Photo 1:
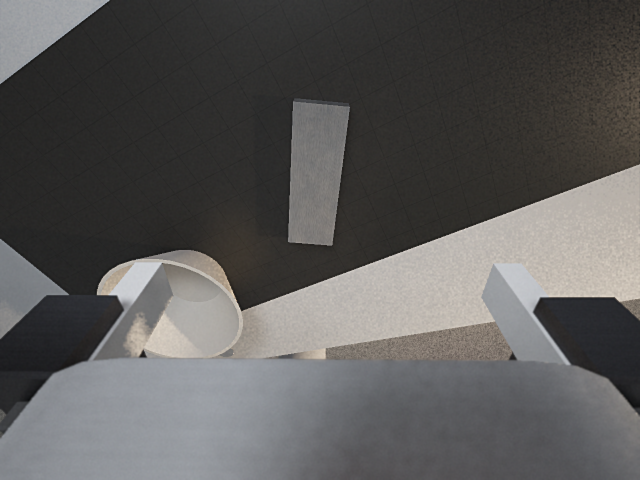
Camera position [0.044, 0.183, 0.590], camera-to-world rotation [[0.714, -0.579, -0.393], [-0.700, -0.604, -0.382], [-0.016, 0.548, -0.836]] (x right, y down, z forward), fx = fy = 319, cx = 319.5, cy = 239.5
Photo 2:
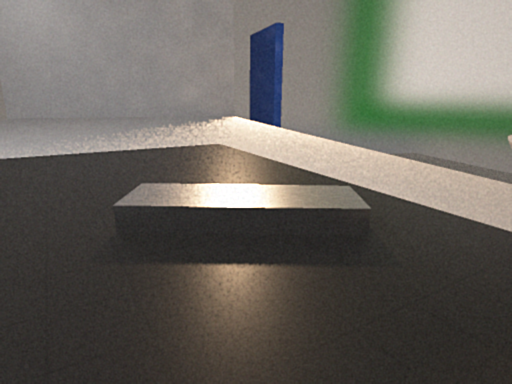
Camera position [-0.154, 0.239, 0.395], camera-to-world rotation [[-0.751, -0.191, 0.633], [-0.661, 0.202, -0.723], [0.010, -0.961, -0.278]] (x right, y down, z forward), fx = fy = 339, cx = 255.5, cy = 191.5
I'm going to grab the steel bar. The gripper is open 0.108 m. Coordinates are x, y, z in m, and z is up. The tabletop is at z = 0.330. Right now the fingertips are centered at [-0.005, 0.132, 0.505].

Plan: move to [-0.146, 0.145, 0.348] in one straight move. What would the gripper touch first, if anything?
The bowl

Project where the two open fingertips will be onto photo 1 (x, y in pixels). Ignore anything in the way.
[146, 239] and [263, 239]
